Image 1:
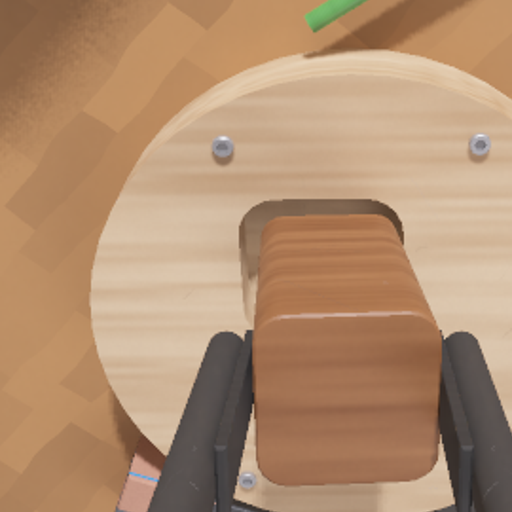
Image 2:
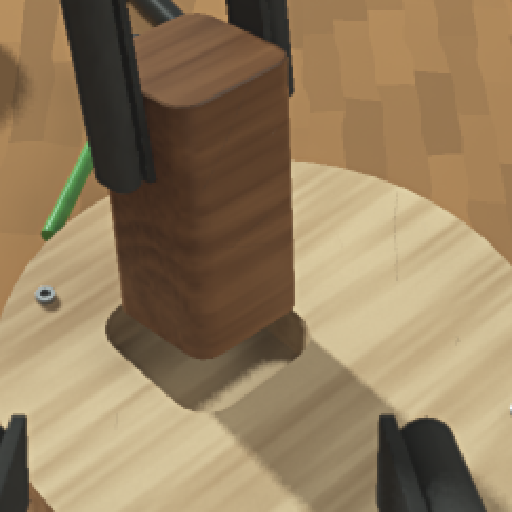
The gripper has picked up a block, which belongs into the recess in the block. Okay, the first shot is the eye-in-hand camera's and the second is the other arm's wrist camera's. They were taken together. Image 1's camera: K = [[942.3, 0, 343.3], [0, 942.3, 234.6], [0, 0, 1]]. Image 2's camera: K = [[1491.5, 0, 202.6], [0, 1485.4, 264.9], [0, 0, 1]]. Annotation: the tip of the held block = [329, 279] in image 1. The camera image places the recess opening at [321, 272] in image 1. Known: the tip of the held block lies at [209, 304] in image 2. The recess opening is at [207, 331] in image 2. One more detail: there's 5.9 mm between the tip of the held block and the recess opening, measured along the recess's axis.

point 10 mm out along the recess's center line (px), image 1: [320, 296]
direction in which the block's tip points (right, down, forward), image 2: [0.06, 0.80, 0.60]
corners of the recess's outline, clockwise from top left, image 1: [236, 200], [404, 198], [401, 339], [245, 341]
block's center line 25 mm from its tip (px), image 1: [335, 322]
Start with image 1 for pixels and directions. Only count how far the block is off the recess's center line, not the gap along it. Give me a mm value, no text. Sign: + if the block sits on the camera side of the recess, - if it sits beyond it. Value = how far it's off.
1.6
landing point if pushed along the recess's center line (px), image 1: [329, 266]
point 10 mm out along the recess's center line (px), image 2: [208, 300]
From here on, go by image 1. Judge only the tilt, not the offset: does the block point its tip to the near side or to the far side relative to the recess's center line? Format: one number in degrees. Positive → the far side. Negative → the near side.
12
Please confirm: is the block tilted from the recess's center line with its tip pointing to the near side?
no
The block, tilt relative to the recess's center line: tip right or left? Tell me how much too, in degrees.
3 degrees left
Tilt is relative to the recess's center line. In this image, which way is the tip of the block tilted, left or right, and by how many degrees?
Left, 3 degrees
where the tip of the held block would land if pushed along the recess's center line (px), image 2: [208, 322]
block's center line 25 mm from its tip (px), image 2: [201, 206]
